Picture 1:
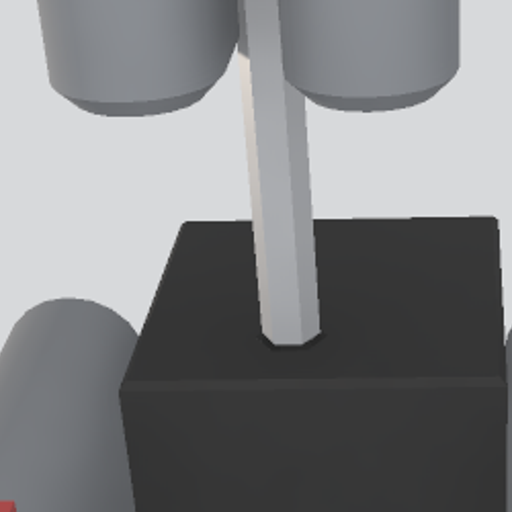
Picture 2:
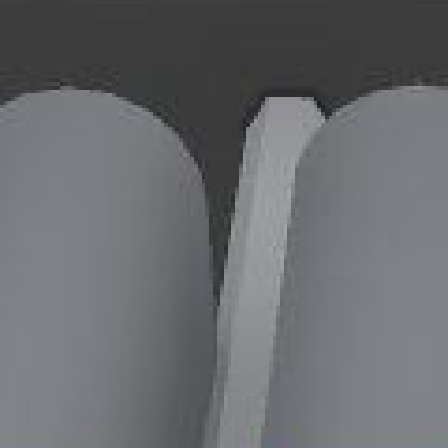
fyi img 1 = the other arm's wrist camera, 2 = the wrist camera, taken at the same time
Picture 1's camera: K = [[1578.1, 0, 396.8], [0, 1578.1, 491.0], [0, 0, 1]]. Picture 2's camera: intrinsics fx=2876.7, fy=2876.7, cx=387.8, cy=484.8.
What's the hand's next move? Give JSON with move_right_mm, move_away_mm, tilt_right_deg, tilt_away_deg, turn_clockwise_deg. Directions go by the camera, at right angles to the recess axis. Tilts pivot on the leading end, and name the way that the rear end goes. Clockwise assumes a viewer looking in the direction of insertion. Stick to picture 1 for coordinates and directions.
{"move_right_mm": 0.0, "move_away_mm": 0.1, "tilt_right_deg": 0, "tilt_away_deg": 0, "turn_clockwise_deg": -2}
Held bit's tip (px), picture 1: [291, 335]
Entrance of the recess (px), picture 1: [291, 336]
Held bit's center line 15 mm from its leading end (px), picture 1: [275, 127]
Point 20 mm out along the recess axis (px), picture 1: [270, 52]
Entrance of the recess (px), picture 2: [290, 130]
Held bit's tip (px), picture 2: [290, 128]
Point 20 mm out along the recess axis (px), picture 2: [261, 354]
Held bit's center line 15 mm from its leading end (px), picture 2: [269, 291]
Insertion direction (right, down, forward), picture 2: [0.03, -0.57, 0.82]
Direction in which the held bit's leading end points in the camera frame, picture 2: [0.03, -0.57, 0.82]
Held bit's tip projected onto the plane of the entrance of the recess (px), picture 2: [290, 127]
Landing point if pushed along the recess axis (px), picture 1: [291, 337]
